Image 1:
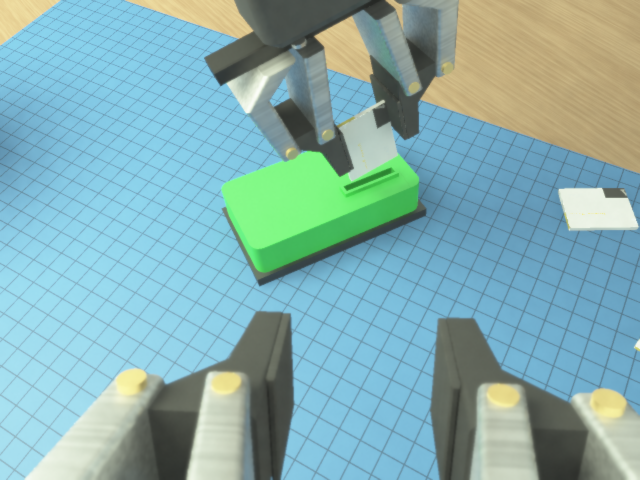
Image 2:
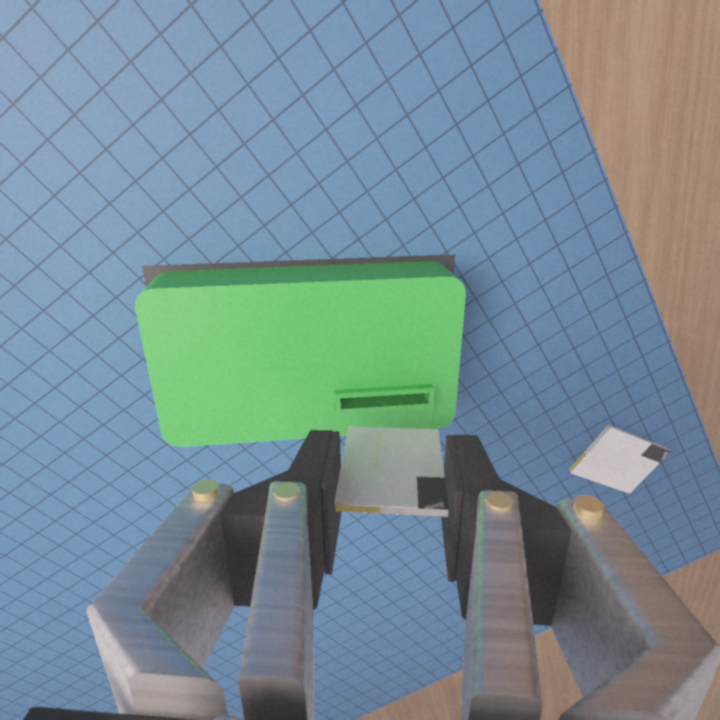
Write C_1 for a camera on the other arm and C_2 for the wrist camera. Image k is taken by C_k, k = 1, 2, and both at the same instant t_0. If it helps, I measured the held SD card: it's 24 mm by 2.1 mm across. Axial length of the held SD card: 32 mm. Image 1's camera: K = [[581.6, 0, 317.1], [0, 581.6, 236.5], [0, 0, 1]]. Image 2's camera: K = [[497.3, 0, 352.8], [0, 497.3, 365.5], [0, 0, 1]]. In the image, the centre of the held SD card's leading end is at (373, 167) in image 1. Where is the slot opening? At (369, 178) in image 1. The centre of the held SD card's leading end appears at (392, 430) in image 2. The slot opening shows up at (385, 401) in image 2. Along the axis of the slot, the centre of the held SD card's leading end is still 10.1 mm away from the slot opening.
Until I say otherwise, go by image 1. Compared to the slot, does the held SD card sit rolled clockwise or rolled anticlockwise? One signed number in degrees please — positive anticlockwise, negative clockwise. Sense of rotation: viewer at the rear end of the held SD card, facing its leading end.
0
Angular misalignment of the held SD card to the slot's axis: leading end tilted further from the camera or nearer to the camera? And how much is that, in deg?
Further, 4°
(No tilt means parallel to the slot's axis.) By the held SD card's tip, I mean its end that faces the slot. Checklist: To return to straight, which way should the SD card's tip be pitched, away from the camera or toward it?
The tip should be pitched 4° toward the camera.
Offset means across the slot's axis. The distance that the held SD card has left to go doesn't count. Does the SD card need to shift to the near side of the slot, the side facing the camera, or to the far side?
far
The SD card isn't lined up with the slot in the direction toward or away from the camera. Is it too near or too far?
Too near
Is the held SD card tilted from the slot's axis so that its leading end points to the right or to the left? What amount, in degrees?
Right, 10°
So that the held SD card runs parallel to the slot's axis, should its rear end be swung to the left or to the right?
Right
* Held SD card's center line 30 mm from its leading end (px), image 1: (360, 118)
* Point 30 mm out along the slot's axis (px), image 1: (368, 128)
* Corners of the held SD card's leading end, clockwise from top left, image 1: (349, 178), (395, 153), (398, 155), (351, 181)
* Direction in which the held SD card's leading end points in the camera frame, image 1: [0.26, 0.57, 0.78]
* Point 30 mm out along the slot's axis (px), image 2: (406, 464)
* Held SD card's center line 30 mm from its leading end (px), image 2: (391, 504)
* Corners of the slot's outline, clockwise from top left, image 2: (340, 398), (429, 392), (428, 403), (340, 409)
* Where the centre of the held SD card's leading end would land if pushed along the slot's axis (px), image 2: (386, 411)
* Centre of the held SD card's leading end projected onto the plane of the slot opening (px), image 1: (374, 183)
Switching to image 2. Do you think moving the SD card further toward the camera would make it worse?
No
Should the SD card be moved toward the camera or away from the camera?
toward the camera
